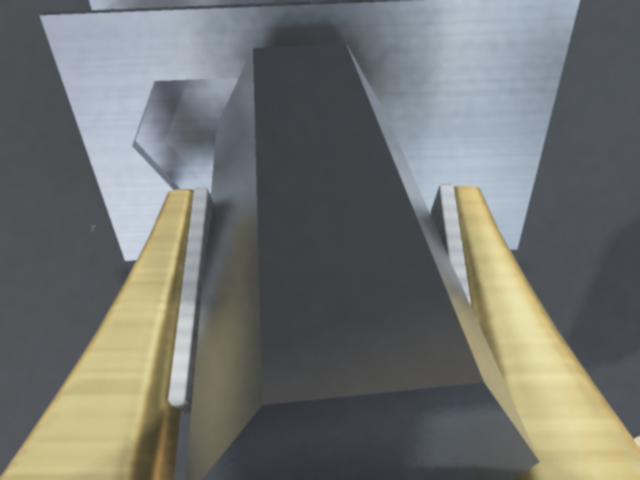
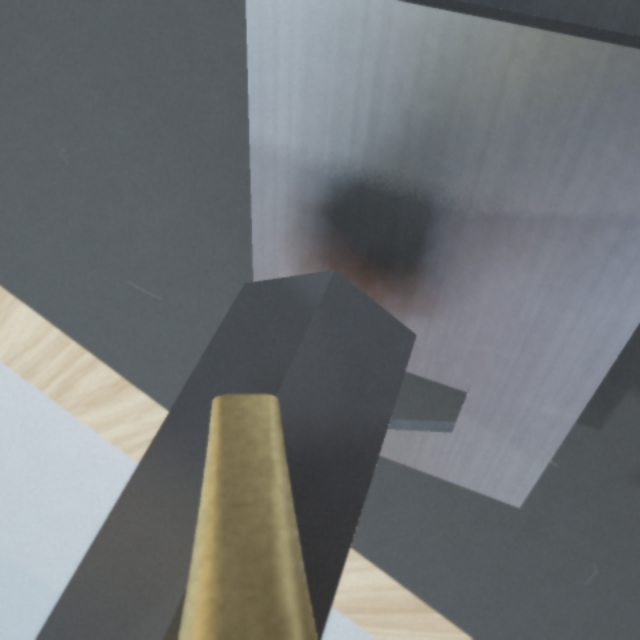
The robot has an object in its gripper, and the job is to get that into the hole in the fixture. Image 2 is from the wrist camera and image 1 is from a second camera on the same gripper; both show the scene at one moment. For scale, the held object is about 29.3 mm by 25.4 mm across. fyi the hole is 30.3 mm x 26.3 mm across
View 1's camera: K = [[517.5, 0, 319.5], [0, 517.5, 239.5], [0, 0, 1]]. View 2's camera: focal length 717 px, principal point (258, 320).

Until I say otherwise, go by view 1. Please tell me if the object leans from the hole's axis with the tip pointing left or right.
Left

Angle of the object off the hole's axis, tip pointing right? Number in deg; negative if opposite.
-7

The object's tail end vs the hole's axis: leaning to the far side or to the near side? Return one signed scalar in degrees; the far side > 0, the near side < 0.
1

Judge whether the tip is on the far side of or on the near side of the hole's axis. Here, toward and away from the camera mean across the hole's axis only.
Near side

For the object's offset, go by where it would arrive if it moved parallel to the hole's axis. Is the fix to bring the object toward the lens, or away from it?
Away from the lens, 15.1 mm.

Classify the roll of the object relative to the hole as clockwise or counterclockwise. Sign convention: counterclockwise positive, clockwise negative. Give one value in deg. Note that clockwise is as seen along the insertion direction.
-1
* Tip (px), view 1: (302, 119)
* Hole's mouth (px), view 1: (207, 143)
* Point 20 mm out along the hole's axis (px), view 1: (186, 198)
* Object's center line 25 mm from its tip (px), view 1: (317, 206)
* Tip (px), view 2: (322, 343)
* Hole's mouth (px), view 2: (386, 384)
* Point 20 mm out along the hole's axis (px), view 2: (348, 481)
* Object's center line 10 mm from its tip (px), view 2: (300, 392)
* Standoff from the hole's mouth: 10.4 mm
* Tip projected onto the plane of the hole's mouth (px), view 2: (346, 294)
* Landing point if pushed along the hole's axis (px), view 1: (304, 95)
